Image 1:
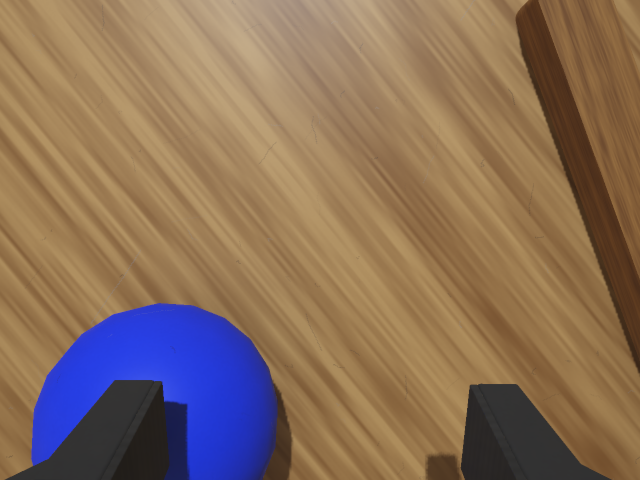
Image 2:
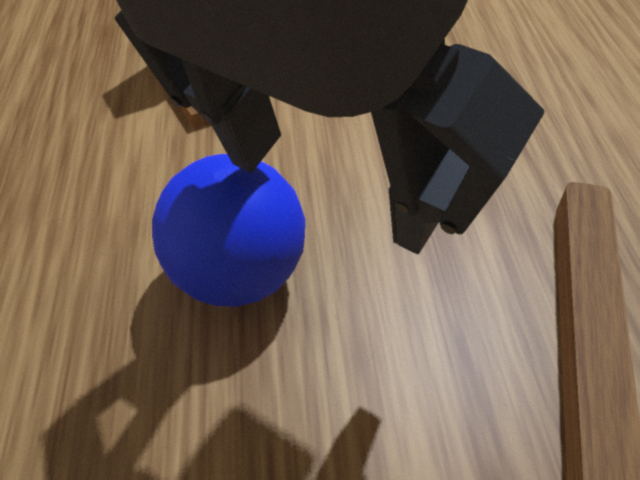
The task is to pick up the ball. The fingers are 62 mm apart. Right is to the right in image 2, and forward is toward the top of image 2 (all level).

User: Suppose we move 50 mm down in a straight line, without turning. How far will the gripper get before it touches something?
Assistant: About 4 mm
